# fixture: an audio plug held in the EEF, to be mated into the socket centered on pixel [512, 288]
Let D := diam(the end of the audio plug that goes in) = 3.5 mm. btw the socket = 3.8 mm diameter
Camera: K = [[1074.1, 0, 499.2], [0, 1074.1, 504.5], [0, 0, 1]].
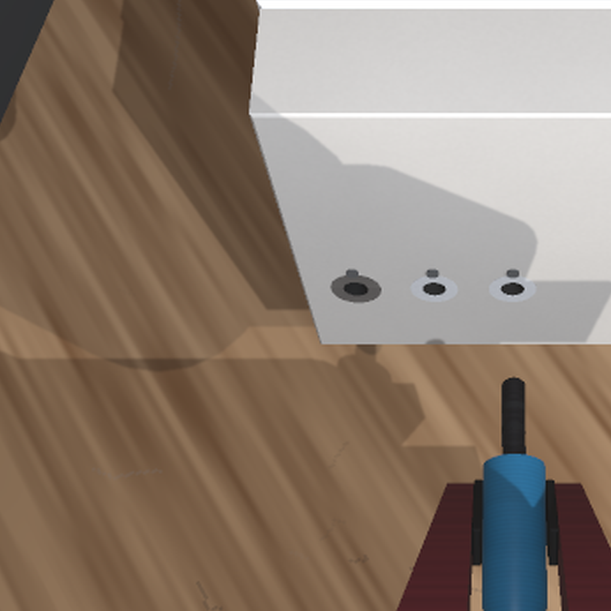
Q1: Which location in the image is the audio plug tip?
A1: (513,381)
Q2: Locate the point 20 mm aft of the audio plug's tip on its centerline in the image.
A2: (514,505)
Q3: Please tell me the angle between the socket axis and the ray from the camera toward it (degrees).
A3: 57
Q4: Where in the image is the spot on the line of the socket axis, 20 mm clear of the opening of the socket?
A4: (513,398)
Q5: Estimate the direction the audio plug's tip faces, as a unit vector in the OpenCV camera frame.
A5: [0.00, -0.93, 0.36]
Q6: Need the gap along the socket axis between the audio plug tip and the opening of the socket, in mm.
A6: 20.4
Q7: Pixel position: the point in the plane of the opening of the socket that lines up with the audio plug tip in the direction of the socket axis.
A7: (512,265)
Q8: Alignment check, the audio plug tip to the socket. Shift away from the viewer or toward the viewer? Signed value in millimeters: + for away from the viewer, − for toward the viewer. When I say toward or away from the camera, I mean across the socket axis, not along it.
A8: 6.6
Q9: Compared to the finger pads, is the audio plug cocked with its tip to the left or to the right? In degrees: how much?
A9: 0 deg
